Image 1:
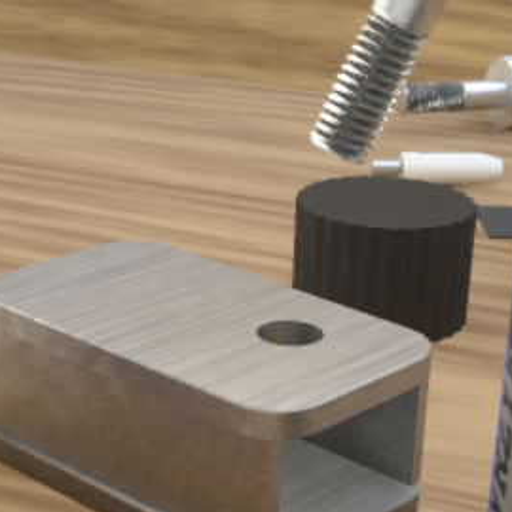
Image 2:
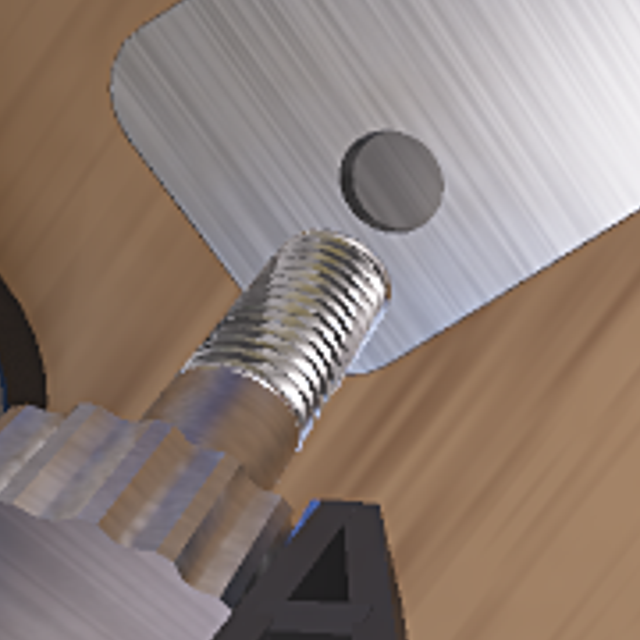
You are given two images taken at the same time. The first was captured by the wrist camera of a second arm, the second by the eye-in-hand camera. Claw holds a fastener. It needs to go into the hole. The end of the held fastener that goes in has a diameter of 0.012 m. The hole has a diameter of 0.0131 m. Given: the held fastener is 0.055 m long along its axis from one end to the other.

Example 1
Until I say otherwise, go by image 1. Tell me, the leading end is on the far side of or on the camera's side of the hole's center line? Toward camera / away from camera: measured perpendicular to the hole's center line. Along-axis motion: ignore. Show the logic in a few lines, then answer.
Image 1: leading end at [336, 150], hole at [290, 333]
Image 2: leading end at [336, 277], hole at [391, 182]
Let g be the gap along the axis, d the offset away from image 1's camera, and s the offset to the right in image 1
s ≈ 7.0 mm
In image 1 it looks 34.1 mm out along the axis: 0.93 g + 0.37 d - 0.01 s = 34.1
In image 2 it looks 7.6 mm out along the axis: 0.26 g - 0.85 d + 0.45 s = 7.6
Solving: g = 34.6 mm, d = 5.4 mm
Final answer: far side
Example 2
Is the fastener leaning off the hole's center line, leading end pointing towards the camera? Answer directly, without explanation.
yes
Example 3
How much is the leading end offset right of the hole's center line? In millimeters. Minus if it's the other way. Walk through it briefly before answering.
Leading end at [336, 150], hole at [290, 333]
Gap along the axis ≈ 34.6 mm
Pushed straight in, it lands at [326, 324]
Its miss has a component of 36.1 px right
Scale that way ≈ 5.14 px/mm
Offset = 36.1 / 5.14 = 7.0 mm
Final answer: 7.0
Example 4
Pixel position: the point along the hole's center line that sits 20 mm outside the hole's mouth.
[294, 233]
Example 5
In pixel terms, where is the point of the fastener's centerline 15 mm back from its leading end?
[373, 76]
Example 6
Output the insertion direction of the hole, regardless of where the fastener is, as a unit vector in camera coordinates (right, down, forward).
[-0.04, 0.89, 0.45]
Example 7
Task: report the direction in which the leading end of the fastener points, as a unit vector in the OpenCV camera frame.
[-0.43, 0.82, 0.38]
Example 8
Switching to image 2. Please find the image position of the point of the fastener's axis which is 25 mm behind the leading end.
[236, 414]
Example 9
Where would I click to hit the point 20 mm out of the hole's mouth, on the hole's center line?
[343, 189]
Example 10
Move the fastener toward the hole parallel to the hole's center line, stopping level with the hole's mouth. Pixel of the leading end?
[419, 247]
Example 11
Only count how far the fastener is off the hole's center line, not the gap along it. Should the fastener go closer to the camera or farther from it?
Farther
